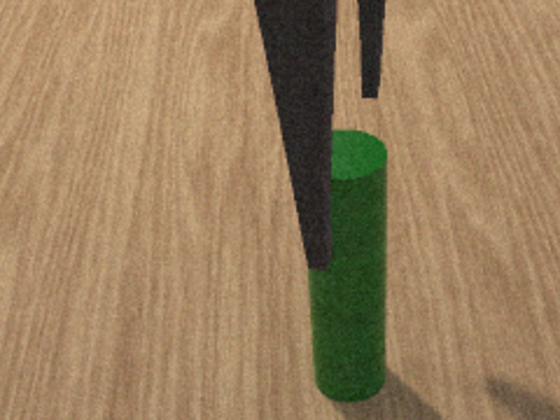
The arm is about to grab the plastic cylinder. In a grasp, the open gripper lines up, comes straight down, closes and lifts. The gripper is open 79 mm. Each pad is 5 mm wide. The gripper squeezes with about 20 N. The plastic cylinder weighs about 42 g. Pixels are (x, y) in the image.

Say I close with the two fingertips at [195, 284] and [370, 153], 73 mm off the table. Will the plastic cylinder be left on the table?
Yes.
